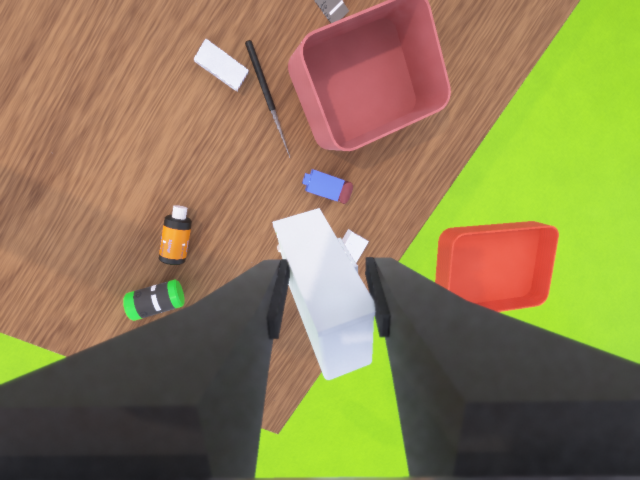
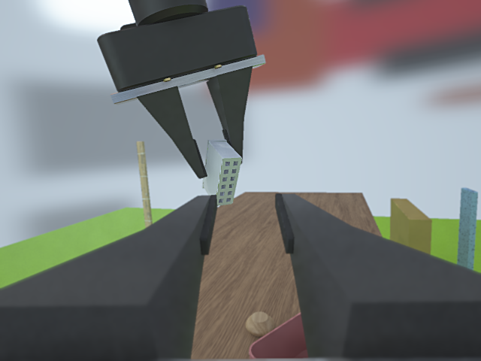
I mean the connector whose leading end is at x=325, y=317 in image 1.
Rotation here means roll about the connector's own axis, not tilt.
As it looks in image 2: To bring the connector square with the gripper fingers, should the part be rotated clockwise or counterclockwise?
counterclockwise

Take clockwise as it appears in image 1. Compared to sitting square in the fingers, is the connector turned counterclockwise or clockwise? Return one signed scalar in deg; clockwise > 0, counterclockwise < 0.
-20

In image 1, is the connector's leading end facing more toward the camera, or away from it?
away
